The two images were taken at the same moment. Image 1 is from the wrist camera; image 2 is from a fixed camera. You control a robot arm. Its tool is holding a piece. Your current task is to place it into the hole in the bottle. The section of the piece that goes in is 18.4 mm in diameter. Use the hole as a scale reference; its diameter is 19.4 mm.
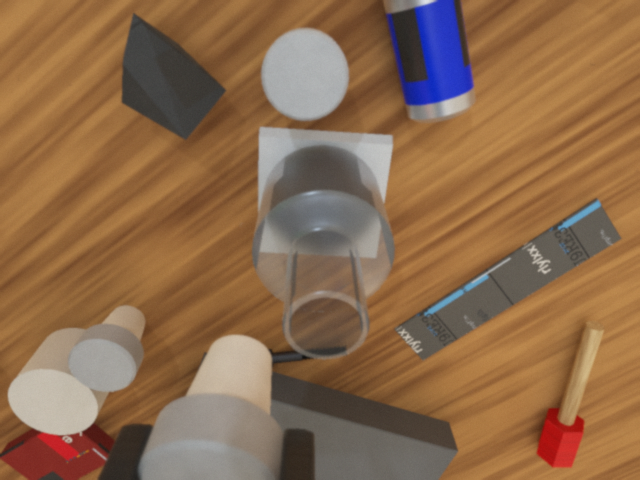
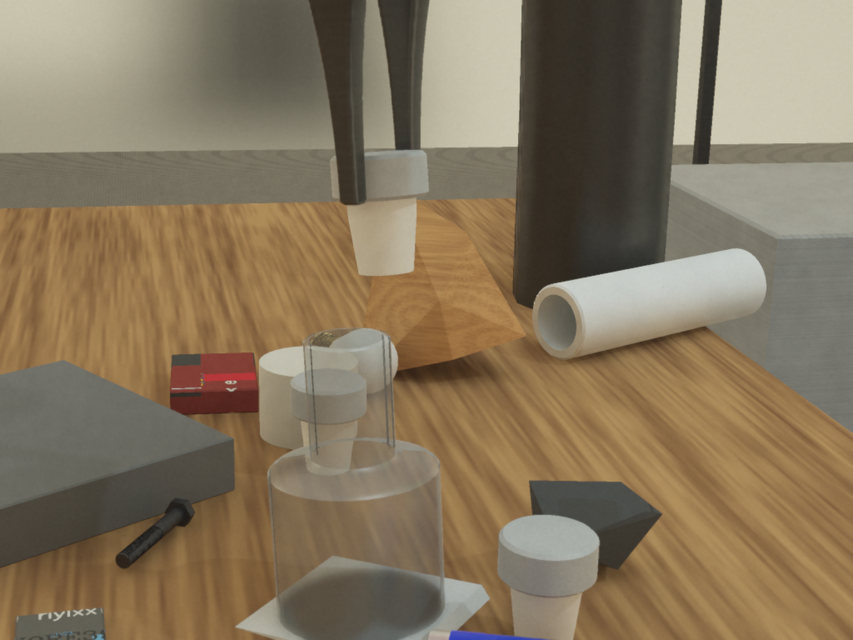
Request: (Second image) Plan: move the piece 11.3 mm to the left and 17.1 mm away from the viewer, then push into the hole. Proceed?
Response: No. That move goes the wrong way. Swing the piece's back end 5.3° toward the viewer, pivoting on its leading end. Shift the piece 11.3 mm to the left and 17.1 mm toward the viewer. Then push it straight in.
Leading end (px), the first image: (240, 358)
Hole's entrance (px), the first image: (326, 327)
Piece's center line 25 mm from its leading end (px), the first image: (215, 454)
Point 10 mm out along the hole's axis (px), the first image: (326, 354)
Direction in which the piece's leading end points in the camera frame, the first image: [0.06, -0.55, 0.83]
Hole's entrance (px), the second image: (346, 338)
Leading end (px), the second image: (386, 271)
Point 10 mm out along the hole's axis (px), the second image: (344, 301)
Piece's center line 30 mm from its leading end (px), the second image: (378, 160)
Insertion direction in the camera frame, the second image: [0.04, 0.97, 0.25]
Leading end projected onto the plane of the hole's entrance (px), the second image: (388, 319)
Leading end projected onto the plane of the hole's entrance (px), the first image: (246, 321)
